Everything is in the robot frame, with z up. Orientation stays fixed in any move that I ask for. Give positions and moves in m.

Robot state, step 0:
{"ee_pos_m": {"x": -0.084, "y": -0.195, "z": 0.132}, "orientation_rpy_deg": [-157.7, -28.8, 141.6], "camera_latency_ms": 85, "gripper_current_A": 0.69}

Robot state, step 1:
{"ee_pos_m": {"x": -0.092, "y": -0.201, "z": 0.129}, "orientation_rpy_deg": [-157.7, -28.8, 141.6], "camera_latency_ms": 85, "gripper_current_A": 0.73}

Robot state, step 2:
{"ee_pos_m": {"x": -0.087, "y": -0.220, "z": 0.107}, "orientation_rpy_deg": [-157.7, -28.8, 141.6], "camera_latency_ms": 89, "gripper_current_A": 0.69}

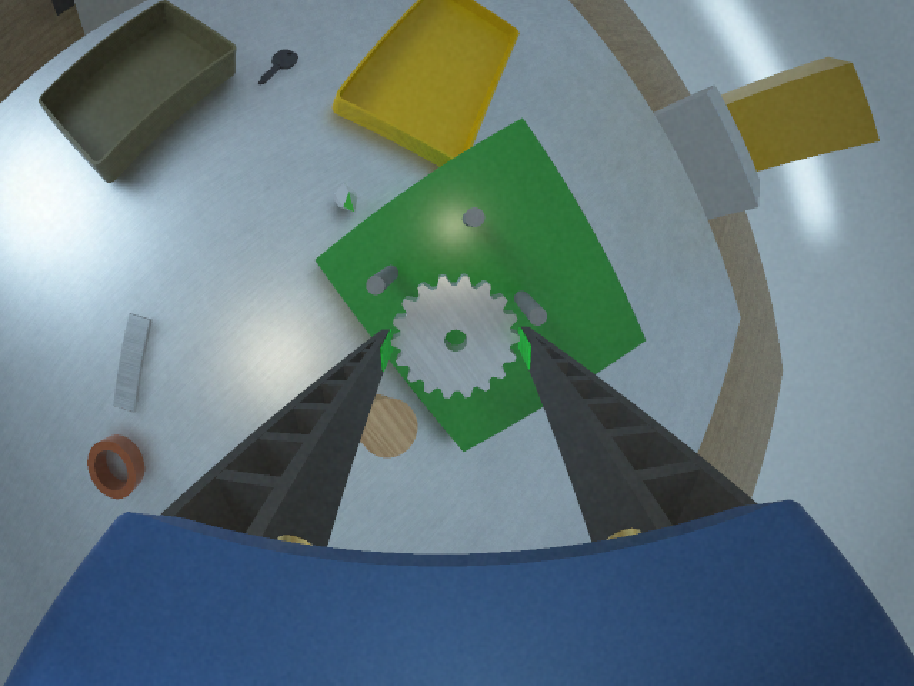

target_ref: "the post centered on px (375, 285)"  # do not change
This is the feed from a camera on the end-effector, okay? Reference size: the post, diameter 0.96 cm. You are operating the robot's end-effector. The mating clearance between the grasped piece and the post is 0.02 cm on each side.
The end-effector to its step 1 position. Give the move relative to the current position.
{"x": -0.005, "y": 0.019, "z": 0.022}
